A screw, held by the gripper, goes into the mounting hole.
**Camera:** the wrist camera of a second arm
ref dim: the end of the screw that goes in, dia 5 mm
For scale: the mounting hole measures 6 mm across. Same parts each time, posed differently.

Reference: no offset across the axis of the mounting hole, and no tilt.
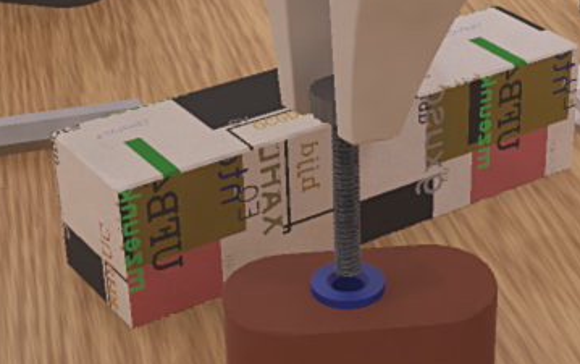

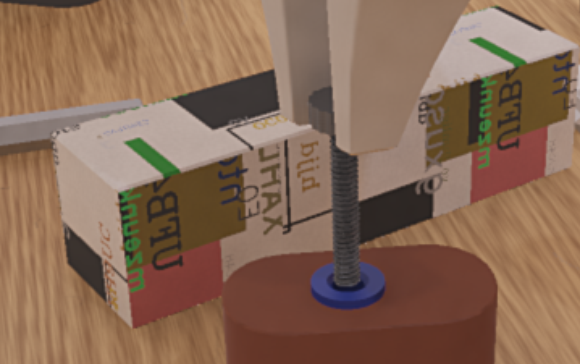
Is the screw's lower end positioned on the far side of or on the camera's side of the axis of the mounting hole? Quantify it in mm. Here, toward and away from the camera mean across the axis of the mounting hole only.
0.1 mm to the camera's side

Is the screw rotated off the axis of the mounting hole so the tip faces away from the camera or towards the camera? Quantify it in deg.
0 degrees
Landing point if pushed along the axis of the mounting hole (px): (346, 281)

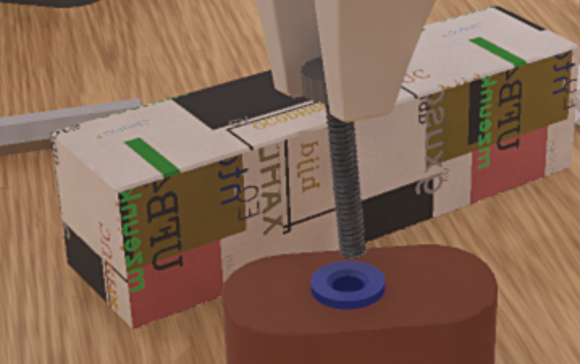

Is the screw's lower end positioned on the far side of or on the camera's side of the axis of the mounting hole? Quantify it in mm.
1.1 mm to the far side

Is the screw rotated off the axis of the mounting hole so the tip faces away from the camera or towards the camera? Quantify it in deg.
1 degree towards
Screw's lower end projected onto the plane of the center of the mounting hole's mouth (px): (353, 277)

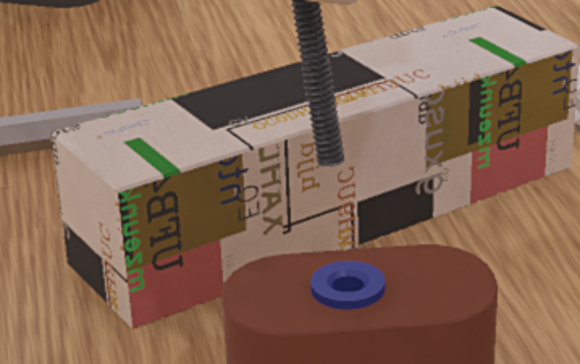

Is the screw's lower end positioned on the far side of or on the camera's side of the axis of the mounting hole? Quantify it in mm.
7.2 mm to the camera's side

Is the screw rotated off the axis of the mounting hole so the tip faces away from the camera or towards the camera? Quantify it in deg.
9 degrees towards
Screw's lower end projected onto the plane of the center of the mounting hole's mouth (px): (334, 302)

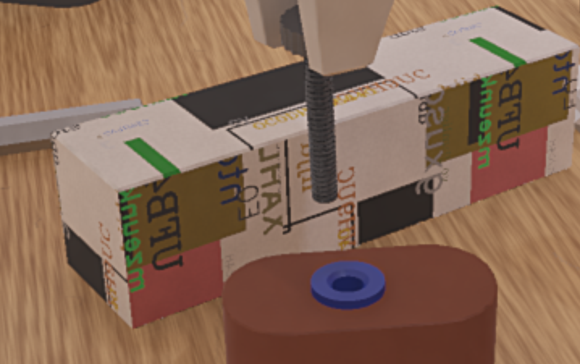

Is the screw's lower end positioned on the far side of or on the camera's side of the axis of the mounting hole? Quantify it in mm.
6.6 mm to the far side

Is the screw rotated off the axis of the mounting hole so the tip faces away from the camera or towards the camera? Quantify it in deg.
6 degrees away
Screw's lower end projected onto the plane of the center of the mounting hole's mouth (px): (326, 262)
